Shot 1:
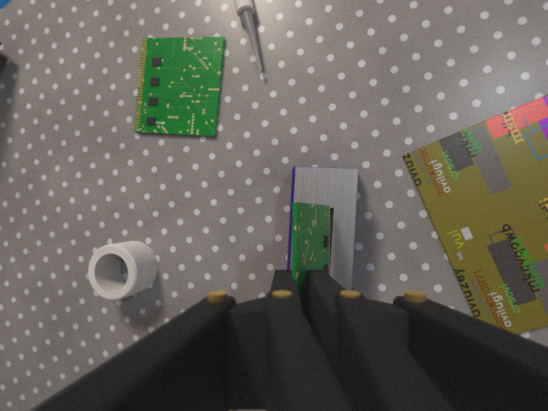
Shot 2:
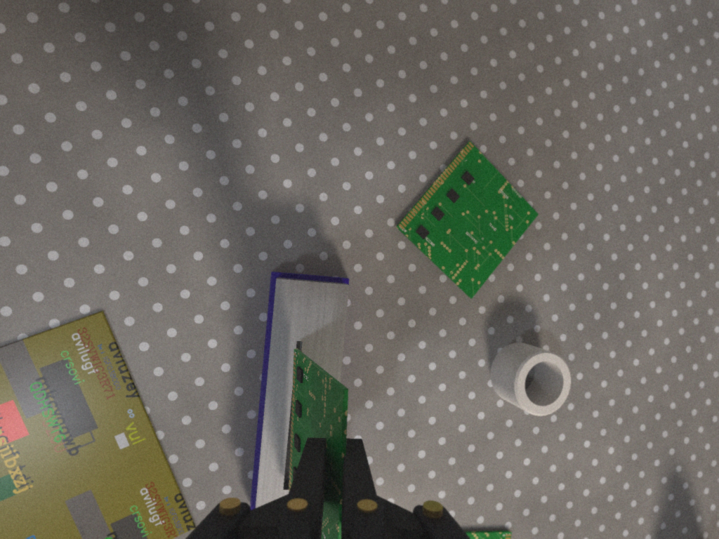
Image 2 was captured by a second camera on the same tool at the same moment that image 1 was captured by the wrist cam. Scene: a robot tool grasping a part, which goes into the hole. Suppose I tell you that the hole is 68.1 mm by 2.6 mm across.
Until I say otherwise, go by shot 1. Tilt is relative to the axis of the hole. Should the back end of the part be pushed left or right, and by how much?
Right, 13°
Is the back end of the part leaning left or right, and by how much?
Left, 13°
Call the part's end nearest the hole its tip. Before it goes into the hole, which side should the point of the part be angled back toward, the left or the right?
It should be angled back toward the left.
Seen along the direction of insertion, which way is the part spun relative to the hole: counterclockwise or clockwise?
It's spun counterclockwise.
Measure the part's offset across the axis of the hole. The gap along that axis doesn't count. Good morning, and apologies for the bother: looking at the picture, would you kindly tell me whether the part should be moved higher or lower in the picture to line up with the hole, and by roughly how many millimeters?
Lower, by 1.5 mm
